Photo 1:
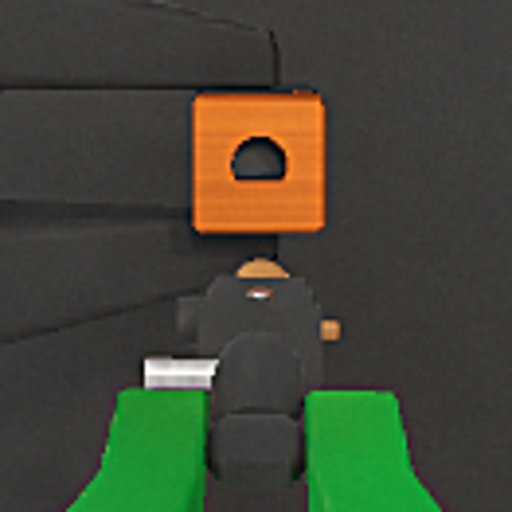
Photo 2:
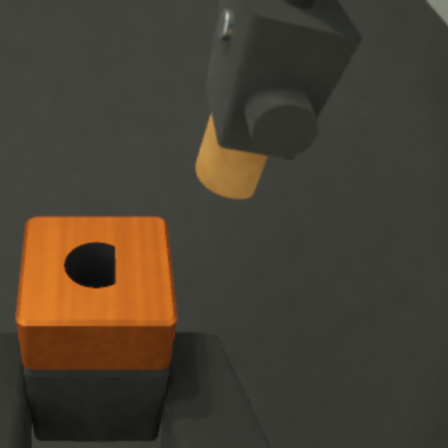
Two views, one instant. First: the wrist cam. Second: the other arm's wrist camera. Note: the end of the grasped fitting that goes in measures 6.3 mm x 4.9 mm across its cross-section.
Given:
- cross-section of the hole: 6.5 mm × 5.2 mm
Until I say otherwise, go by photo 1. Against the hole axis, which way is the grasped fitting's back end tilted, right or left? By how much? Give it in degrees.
1.3° left

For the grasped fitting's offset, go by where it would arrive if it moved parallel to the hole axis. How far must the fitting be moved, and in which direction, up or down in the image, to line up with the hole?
11.8 mm up

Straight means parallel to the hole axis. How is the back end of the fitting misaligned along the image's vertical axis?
Tilted down

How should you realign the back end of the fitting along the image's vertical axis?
Tilt it up
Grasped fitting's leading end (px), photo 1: (260, 287)
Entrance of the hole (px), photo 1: (259, 164)
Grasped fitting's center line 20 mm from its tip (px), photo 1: (259, 354)
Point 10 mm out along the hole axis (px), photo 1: (260, 175)
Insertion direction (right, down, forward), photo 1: [-0.02, 0.08, 1.00]
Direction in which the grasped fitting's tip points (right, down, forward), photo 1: [0.01, -0.05, 1.00]
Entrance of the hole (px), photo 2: (96, 264)
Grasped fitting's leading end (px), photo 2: (228, 177)
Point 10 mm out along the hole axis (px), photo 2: (96, 187)
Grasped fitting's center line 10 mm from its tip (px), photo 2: (260, 84)
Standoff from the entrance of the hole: 11.5 mm
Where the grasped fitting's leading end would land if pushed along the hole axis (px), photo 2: (212, 265)
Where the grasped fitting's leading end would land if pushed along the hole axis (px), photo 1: (259, 268)

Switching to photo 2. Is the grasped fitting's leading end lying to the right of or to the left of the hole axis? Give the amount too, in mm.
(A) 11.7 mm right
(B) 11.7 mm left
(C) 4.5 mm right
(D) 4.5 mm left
A
